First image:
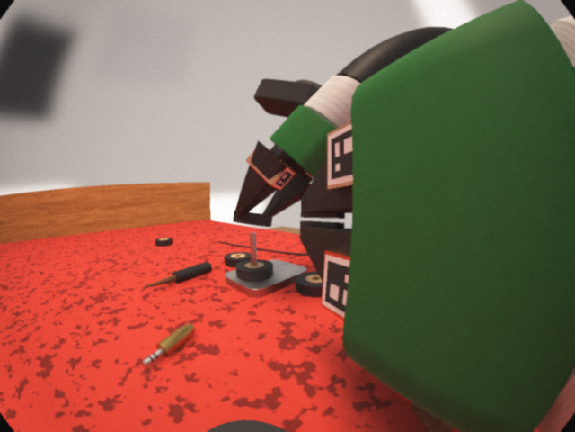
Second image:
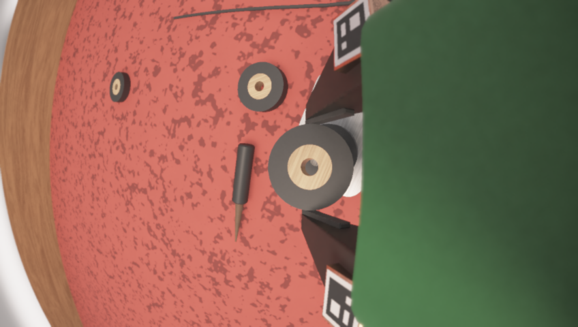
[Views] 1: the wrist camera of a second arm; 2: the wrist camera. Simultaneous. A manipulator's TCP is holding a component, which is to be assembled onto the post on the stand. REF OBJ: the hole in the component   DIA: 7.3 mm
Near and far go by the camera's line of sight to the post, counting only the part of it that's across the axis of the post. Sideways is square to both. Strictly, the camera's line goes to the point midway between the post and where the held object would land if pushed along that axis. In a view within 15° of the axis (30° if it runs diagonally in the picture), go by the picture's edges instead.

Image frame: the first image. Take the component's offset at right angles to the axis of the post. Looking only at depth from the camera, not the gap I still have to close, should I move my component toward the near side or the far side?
Toward the far side.

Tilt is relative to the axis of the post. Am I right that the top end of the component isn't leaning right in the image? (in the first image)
No

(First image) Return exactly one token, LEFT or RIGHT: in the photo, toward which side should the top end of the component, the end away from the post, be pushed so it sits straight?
LEFT

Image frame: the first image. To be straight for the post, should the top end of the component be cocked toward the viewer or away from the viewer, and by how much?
Toward the viewer, 6.1°
